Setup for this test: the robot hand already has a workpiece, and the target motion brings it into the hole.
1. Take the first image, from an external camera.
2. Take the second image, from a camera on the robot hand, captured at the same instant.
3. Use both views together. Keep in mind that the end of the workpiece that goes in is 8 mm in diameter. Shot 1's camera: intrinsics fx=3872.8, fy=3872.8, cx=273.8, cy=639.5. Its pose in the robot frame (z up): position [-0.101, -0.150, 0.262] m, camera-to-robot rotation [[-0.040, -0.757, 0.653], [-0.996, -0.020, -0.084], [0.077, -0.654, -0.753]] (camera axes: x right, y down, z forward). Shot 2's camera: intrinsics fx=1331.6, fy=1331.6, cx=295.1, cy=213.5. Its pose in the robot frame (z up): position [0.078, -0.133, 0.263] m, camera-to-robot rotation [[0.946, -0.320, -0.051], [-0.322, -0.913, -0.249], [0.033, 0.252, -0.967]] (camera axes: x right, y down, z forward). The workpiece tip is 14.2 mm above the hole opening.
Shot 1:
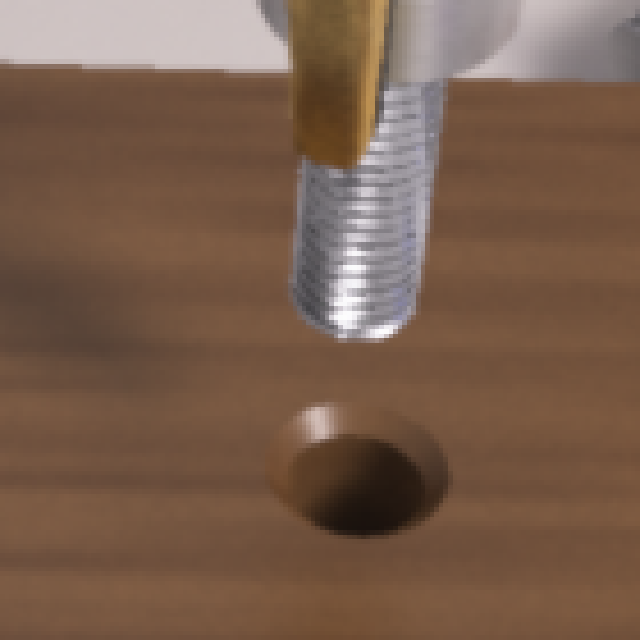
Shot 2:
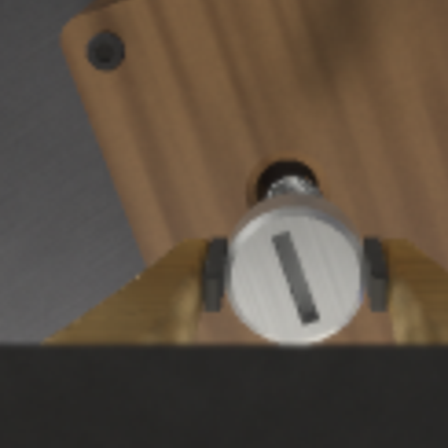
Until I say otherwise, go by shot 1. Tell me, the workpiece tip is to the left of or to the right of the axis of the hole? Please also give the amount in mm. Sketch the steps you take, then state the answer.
Leading end at (352,297), hole at (357,469)
Gap along the axis ≈ 14.2 mm
Pushed straight in, it lands at (332,457)
Its miss has a component of 26.3 px left
Scale that way ≈ 15.63 px/mm
Offset = 26.3 / 15.63 = 1.7 mm
Final answer: Left, 1.7 mm
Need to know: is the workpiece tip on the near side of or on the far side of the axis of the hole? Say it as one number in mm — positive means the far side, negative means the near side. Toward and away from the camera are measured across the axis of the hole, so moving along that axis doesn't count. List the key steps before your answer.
Shot 1: leading end at (352,297), hole at (357,469)
Shot 2: leading end at (294,205), hole at (287,192)
Let g be the gap along the axis, d the offset away from shot 1's camera, and s the offset to the right in shot 1
s ≈ -1.7 mm
In shot 1 it looks 10.4 mm out along the axis: 0.69 g + 0.72 d = 10.4
In shot 2 it looks 0.6 mm across the axis (right is positive): 1.0 d + 0.07 s = 0.6
Solving: g = 14.3 mm, d = 0.7 mm
Final answer: 0.7
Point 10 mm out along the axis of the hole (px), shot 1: (372,358)
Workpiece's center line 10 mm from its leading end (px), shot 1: (366,179)
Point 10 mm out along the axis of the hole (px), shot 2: (289,210)
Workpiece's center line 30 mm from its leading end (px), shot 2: (295,274)
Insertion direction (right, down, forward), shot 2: [-0.03, -0.25, 0.97]
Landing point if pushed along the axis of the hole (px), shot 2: (291,180)
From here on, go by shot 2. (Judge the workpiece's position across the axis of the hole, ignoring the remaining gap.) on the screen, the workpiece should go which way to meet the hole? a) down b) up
a
